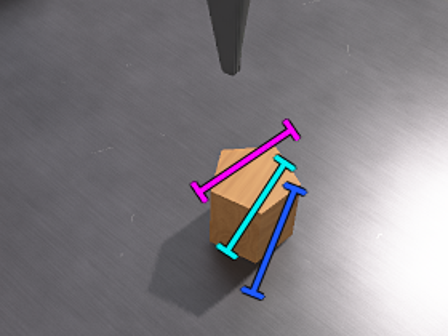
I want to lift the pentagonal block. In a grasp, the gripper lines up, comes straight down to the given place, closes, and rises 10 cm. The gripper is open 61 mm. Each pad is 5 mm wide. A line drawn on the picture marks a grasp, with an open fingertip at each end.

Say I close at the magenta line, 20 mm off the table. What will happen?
A finger catches its edge, and pushes it aside.
